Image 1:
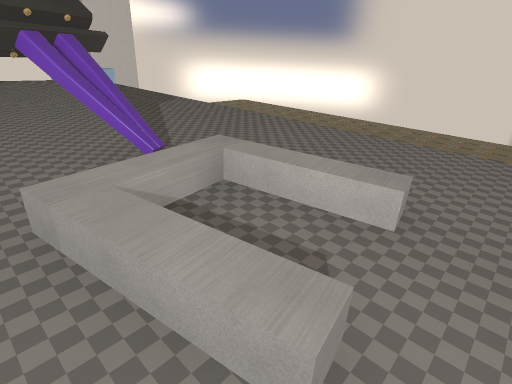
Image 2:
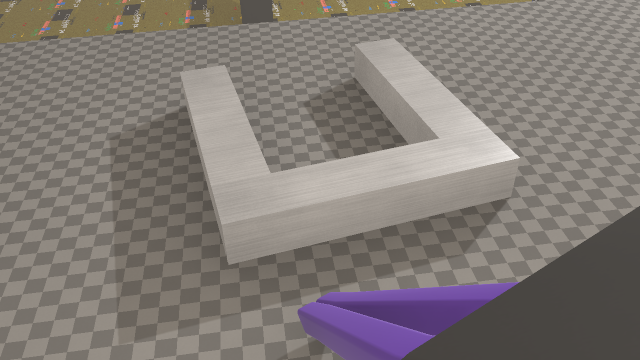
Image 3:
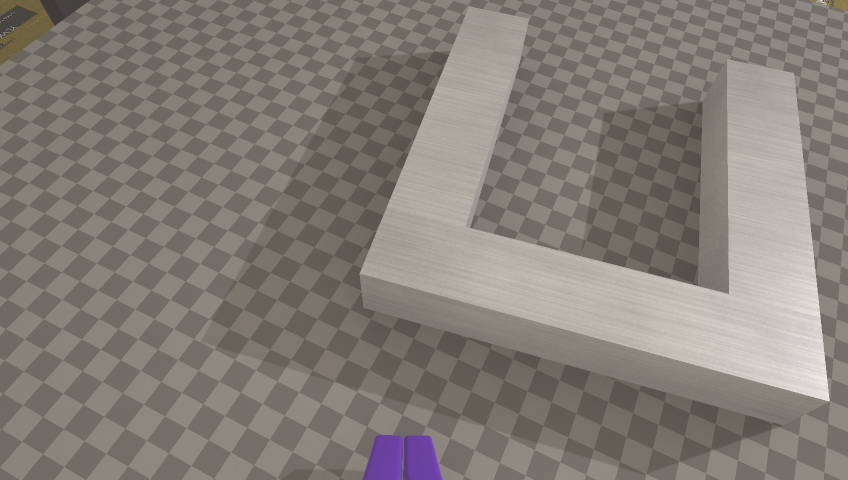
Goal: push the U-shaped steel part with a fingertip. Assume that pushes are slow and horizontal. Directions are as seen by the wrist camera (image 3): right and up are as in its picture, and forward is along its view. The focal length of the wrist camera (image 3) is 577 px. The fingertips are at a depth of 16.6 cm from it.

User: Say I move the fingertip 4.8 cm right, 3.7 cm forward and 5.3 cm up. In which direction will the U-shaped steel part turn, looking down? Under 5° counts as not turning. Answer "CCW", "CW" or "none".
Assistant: none
